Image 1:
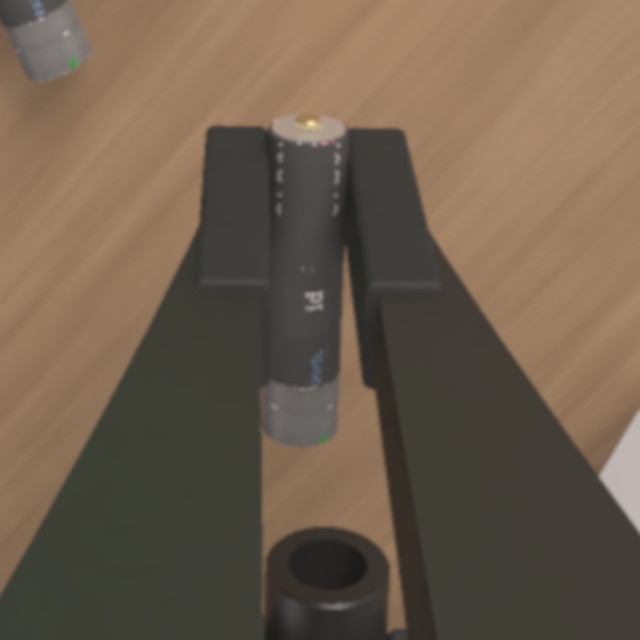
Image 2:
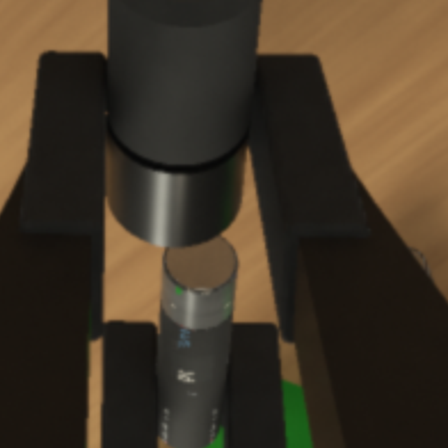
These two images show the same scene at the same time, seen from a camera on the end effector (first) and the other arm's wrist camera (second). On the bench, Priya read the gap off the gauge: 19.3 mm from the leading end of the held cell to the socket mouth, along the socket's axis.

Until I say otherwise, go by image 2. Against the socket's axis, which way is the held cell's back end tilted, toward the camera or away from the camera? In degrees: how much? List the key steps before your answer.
Tip at [200, 260]
30 mm back along its center line: [191, 374]
If it were straight, that would be at [191, 378]
The difference has a component of 4.1 px away from the camera
At about 5.89 px/mm, that's 4.1 / 5.89 = 0.7 mm
Its back end leans asin(0.7 / 30) = 1° that way, so its tip points toward the camera
Answer: away, 1°
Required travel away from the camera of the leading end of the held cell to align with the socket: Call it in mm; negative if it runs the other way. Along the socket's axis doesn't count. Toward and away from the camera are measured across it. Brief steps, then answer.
Image 2: tip at [200, 260], socket at [174, 193]
Image 1: tip at [299, 428], socket at [327, 563]
Let g be the gap along the axis, d the offset away from image 2's camera, and s the offset to the right in image 2
s ≈ 4.0 mm
In image 2 it looks 8.8 mm out along the axis: 0.61 g - 0.79 d + 0.01 s = 8.8
In image 1 it looks 17.3 mm out along the axis: 0.79 g + 0.61 d - 0.09 s = 17.3
Solving: g = 19.4 mm, d = 3.9 mm
Answer: -3.9
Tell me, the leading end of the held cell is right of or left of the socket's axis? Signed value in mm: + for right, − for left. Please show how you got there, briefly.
Tip at [200, 260], socket at [174, 193]
Gap along the axis ≈ 19.3 mm
Pushed straight in, it lands at [207, 171]
Its miss has a component of 31.5 px right
Scale that way ≈ 7.81 px/mm
Offset = 31.5 / 7.81 = 4.0 mm
Answer: 4.0
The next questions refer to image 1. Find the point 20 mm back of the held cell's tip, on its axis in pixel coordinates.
[303, 296]
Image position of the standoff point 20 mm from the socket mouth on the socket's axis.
[332, 439]
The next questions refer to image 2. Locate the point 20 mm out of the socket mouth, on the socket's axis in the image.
[169, 284]
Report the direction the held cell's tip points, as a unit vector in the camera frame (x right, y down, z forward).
[0.01, -0.71, -0.70]
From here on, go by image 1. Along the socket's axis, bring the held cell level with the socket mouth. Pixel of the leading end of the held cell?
[295, 546]
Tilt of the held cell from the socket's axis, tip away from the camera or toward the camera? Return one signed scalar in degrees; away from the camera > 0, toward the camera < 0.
-1
